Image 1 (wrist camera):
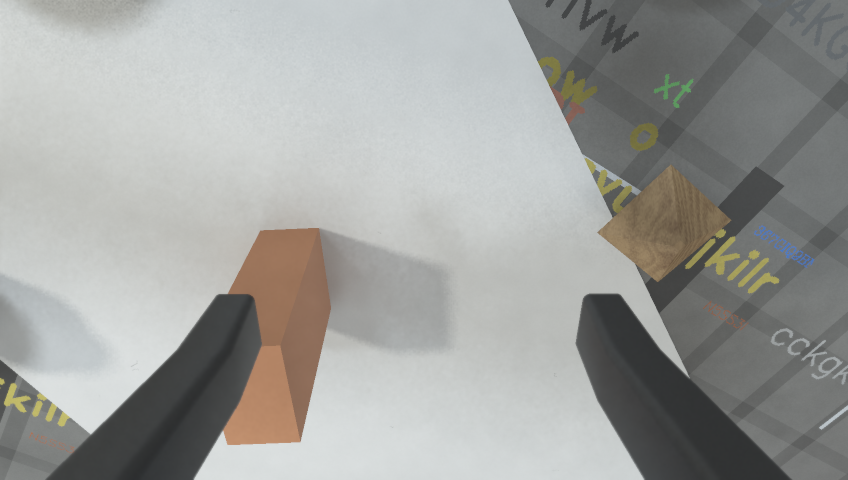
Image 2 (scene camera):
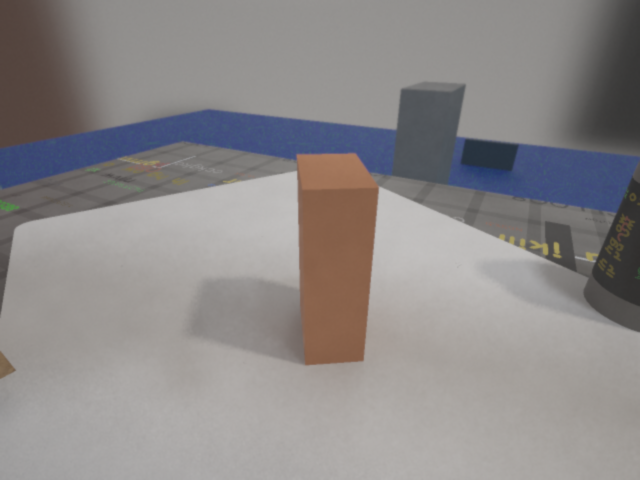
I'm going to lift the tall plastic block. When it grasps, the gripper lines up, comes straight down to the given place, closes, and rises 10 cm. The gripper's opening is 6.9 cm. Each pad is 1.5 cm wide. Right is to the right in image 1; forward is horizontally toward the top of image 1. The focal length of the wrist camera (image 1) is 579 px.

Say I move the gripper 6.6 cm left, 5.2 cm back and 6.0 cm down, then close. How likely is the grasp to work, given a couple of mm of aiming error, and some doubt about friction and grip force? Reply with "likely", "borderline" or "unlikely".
likely
